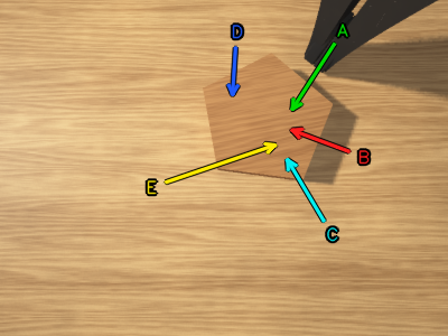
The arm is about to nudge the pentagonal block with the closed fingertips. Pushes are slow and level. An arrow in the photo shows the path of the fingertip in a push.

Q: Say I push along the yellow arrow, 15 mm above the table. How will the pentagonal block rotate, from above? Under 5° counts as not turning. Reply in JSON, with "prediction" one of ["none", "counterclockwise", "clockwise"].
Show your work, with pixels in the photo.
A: The push goes from [166, 182] to [274, 145].
In the photo, it goes mostly right.
The center of mass is at [262, 120].
The push's line passes below the center of mass.
Pushing right, below the center of mass, turns it counterclockwise.
Answer: {"prediction": "counterclockwise"}
